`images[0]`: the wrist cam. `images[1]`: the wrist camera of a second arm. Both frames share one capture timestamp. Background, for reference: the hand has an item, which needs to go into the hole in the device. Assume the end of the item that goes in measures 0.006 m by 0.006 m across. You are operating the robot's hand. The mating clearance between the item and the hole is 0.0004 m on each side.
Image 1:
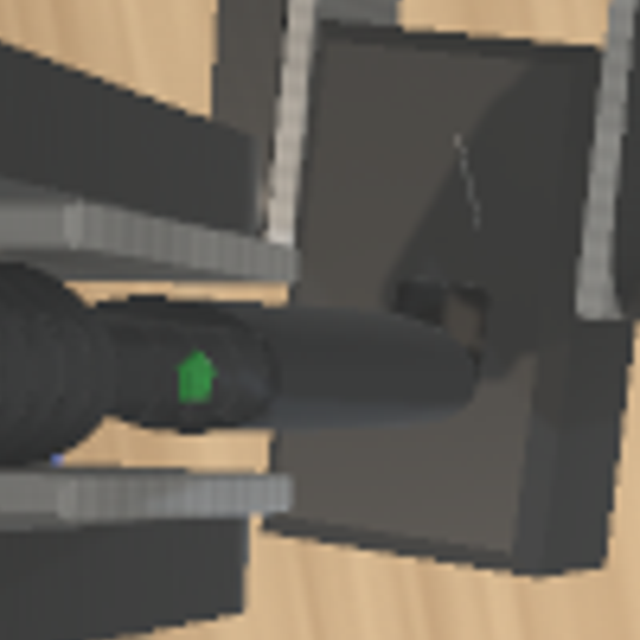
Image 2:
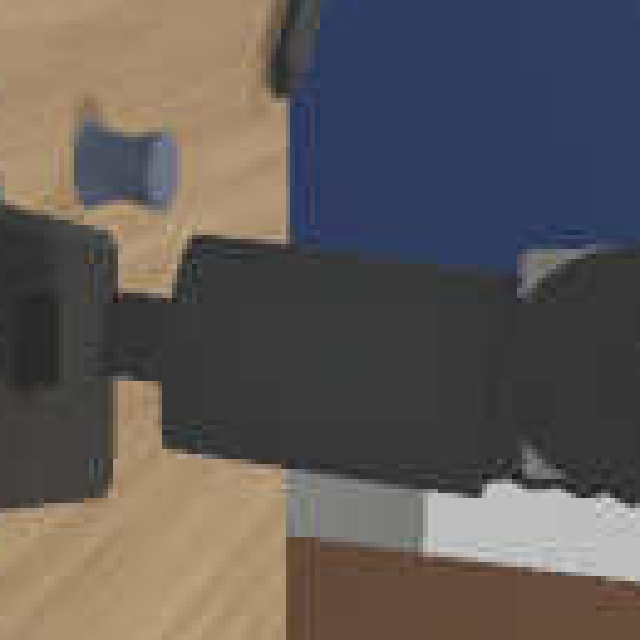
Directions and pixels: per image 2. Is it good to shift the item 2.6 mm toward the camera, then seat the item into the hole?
Not yet. Tilt the item's rear end 6° up in the image, pivoting on its tip. Then make that move, and slide it straight in.
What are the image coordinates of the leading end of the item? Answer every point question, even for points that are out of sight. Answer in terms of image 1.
(411, 369)
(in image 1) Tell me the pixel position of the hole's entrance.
(438, 332)
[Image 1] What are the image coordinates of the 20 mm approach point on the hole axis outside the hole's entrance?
(308, 316)
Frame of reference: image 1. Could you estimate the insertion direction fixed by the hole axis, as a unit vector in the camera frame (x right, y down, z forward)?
[0.26, -0.06, 0.96]
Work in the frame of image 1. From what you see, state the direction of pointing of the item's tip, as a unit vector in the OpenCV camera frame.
[0.37, -0.08, 0.93]
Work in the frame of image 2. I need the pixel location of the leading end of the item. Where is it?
(116, 333)
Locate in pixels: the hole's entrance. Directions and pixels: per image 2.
(38, 336)
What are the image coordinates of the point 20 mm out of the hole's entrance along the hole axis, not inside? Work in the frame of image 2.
(313, 342)
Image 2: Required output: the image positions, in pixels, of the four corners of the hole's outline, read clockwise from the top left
(17, 283), (59, 290), (57, 385), (15, 384)
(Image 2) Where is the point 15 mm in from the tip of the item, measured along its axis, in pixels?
(322, 362)
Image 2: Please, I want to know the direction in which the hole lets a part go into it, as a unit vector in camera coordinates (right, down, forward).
[-0.96, -0.05, 0.28]
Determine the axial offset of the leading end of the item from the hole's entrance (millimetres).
4.8 mm
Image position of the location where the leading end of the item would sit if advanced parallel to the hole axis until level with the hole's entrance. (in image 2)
(54, 331)
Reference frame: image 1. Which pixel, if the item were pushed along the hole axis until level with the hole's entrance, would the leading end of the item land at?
(439, 371)
